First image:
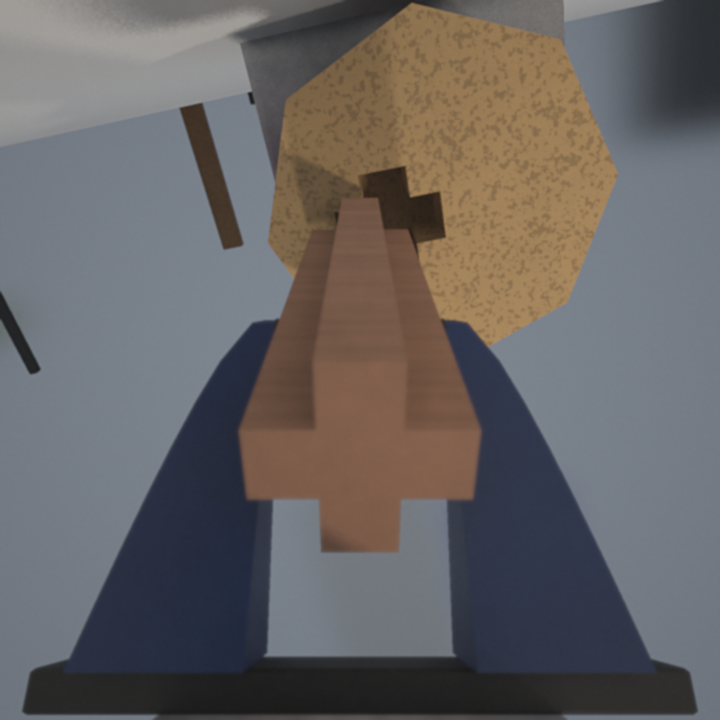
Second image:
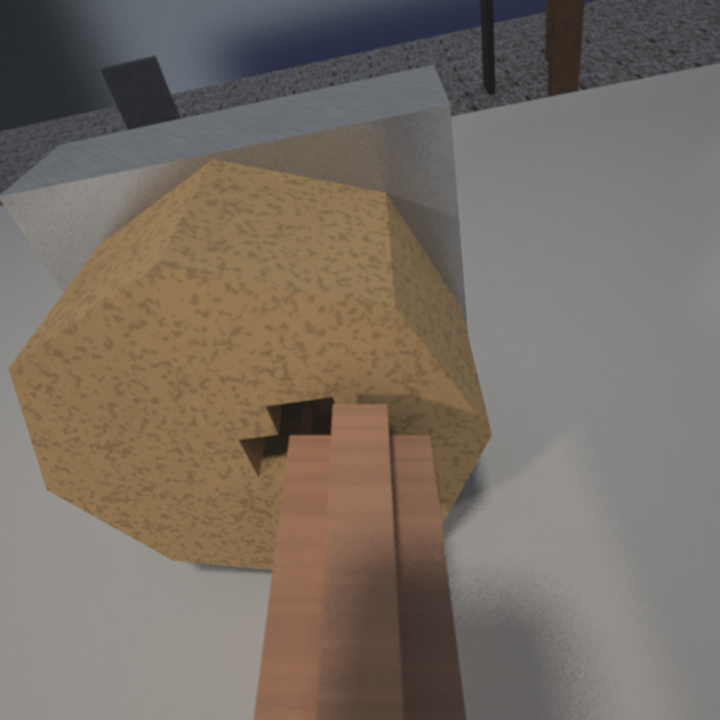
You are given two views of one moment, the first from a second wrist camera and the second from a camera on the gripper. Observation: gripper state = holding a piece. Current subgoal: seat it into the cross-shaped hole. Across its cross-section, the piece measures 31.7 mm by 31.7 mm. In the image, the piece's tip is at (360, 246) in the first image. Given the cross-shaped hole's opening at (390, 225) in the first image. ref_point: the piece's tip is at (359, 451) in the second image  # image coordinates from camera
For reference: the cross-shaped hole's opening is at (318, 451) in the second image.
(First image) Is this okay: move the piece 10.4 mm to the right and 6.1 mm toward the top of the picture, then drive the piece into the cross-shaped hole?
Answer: No. Twist the piece 11.0° anticlockwise, as seen from its back end. Then make that move, and push it straight in.
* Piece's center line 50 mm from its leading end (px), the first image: (360, 296)
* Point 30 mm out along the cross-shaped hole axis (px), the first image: (396, 247)
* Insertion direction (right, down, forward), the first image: [0.00, -0.44, 0.90]
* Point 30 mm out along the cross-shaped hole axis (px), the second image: (309, 566)
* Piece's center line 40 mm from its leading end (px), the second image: (359, 630)
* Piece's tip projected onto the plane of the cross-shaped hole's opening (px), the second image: (359, 434)
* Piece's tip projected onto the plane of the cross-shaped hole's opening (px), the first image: (360, 243)

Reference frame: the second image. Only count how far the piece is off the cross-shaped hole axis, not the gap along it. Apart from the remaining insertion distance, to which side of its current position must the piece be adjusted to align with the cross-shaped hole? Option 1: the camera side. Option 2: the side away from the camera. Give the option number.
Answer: 2

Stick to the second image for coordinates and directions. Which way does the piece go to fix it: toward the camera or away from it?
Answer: Away from the camera, 6.6 mm.
